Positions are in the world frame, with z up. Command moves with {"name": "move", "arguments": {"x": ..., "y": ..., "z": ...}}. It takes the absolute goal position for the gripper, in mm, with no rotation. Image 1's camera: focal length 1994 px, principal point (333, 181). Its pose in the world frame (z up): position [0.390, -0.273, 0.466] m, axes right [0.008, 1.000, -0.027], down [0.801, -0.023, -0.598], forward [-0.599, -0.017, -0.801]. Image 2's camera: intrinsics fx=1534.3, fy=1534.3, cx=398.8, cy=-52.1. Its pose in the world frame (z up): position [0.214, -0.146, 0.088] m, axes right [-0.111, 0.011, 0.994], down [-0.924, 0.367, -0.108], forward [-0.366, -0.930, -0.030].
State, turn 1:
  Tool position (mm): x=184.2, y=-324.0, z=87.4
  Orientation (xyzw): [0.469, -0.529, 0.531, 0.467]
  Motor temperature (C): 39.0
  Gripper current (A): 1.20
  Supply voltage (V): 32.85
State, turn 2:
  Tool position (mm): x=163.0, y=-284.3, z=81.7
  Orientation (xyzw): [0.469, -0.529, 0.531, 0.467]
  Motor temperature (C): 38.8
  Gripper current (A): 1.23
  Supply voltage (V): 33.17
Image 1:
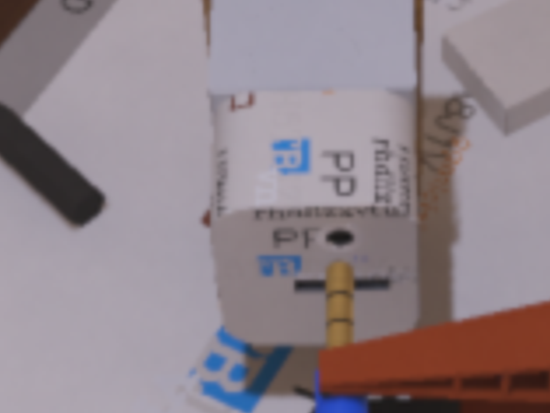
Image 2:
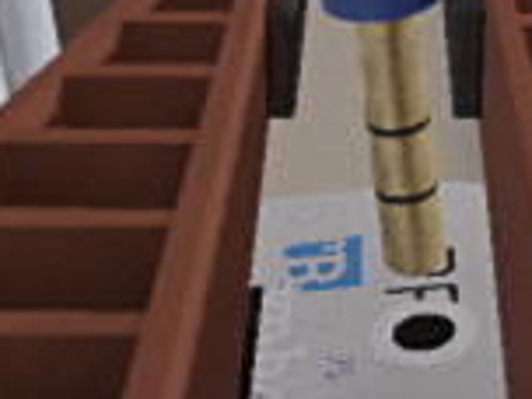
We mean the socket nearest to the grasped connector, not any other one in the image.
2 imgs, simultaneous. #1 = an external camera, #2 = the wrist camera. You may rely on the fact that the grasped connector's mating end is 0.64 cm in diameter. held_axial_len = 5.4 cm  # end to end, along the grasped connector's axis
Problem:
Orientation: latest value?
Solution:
[0.469, -0.529, 0.531, 0.467]
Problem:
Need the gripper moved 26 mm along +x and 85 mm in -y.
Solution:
{"name": "move", "arguments": {"x": 189.0, "y": -369.3, "z": 81.7}}
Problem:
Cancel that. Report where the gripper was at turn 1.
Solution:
x=184.2, y=-324.0, z=87.4
